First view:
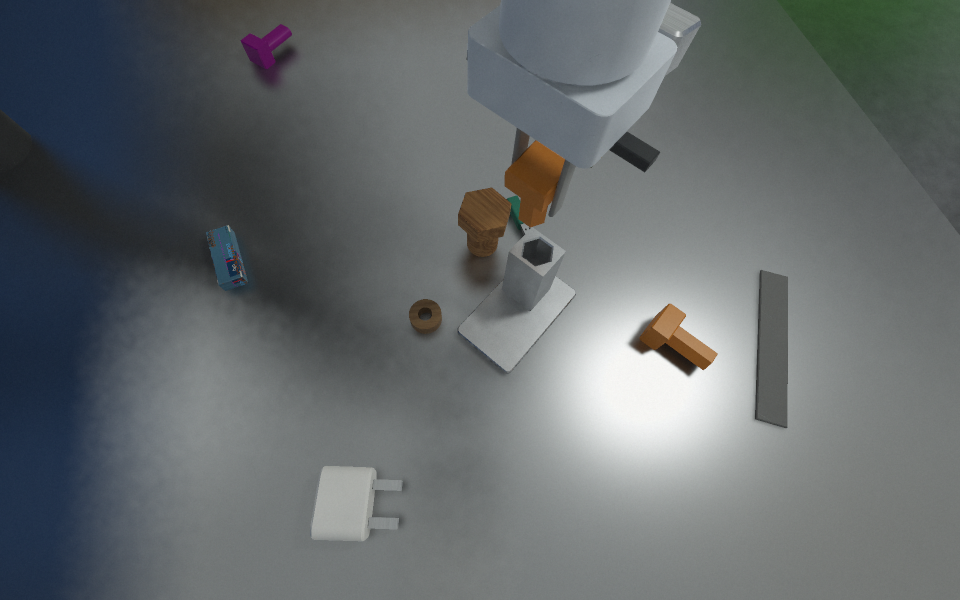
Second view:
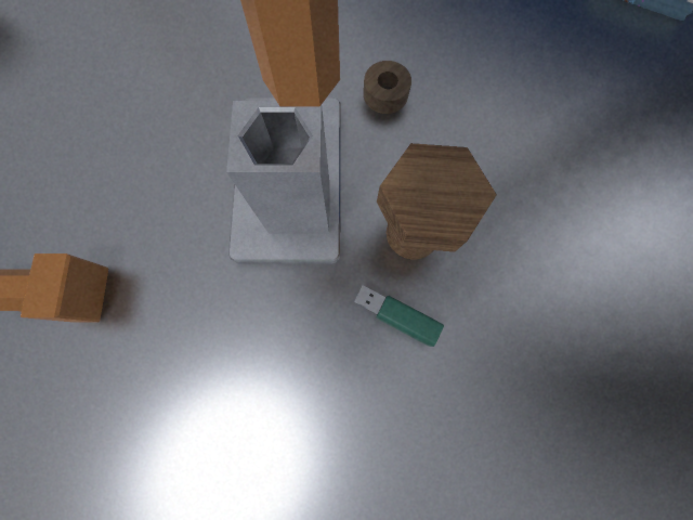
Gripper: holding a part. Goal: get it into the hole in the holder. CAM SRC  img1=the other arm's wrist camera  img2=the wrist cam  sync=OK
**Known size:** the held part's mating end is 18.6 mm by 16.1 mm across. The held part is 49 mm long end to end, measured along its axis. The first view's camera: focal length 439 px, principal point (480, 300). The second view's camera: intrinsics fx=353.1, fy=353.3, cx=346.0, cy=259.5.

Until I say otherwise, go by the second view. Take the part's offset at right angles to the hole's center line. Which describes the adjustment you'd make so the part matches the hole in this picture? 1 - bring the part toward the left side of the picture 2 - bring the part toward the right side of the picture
1

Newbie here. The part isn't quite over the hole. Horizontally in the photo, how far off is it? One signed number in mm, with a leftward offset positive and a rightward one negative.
-10.7 mm

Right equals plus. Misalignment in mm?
10.7 mm

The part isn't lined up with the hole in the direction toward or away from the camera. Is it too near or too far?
Too near

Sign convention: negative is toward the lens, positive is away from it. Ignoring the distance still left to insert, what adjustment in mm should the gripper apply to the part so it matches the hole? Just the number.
6.1

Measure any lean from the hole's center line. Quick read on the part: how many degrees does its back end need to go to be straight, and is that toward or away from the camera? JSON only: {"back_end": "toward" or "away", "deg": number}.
{"back_end": "toward", "deg": 6}

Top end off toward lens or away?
away

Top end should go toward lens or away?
toward
